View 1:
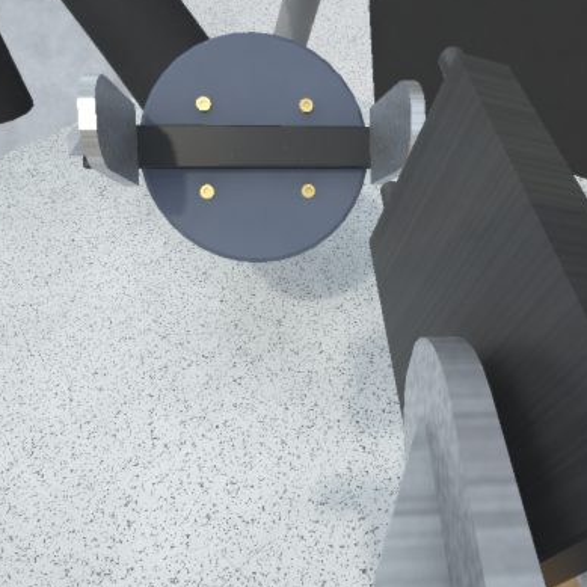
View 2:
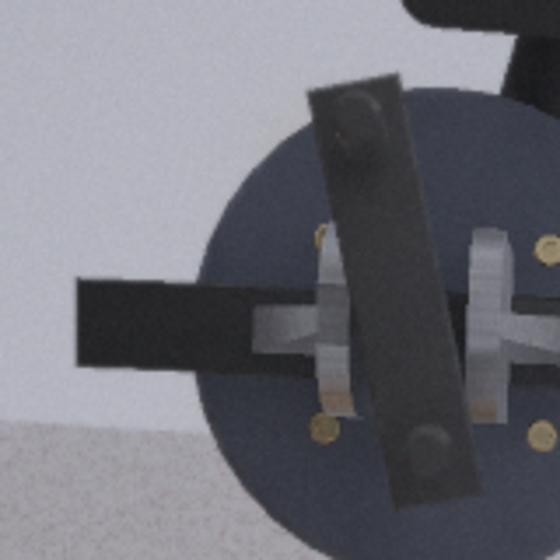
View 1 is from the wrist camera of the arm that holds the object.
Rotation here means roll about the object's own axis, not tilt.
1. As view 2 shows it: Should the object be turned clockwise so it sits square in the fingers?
Yes

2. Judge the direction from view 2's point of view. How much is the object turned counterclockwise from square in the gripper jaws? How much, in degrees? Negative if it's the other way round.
+14

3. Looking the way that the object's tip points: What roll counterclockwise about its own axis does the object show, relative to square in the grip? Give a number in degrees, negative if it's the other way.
-14

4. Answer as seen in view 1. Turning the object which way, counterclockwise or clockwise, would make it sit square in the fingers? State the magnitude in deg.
Counterclockwise, 14°
